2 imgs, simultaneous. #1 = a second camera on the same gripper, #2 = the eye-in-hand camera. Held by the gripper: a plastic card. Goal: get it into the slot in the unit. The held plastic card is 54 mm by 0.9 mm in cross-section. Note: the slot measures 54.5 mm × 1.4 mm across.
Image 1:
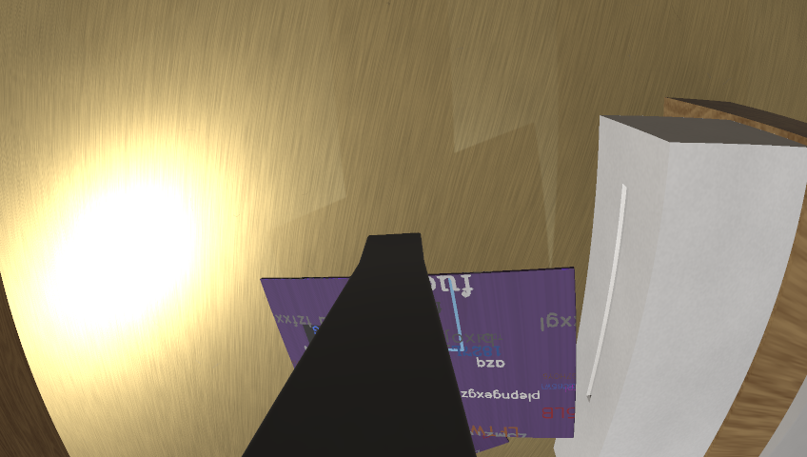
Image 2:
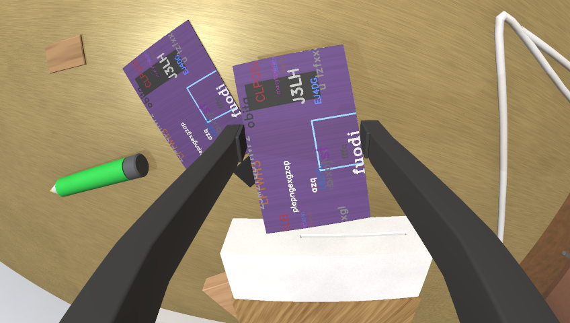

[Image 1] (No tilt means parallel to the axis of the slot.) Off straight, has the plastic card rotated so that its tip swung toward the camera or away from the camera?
Toward the camera
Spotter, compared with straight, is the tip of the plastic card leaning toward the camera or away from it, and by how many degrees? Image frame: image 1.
Toward the camera, 19°
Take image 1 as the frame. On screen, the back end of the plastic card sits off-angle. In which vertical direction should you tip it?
Down
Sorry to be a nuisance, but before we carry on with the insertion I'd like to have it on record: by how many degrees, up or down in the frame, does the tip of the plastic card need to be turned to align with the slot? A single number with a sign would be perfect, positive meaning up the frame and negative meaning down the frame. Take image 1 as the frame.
+5°
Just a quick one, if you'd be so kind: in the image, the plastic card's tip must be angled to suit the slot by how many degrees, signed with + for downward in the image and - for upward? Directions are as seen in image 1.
-5°
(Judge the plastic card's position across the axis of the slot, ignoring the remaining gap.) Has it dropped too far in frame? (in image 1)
Yes
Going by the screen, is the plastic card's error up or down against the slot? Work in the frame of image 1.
The error is down on the screen.
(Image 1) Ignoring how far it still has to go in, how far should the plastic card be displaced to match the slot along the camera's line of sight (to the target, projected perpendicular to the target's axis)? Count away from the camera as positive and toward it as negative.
-14.5 mm
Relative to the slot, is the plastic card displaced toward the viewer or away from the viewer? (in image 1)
Away from the viewer
